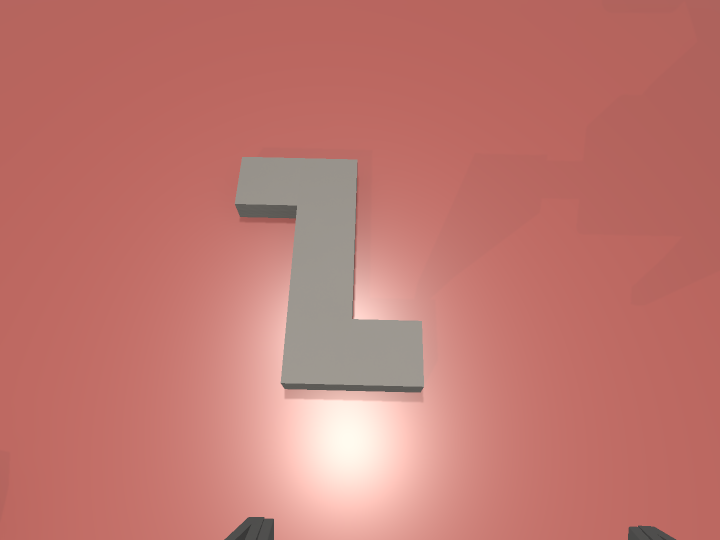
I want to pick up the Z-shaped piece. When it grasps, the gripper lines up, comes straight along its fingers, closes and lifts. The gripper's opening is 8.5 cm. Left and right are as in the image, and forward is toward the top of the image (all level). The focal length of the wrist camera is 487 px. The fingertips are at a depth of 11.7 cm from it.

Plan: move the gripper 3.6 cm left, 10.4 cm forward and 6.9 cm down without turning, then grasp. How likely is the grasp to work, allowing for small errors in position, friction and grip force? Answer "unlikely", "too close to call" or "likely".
likely
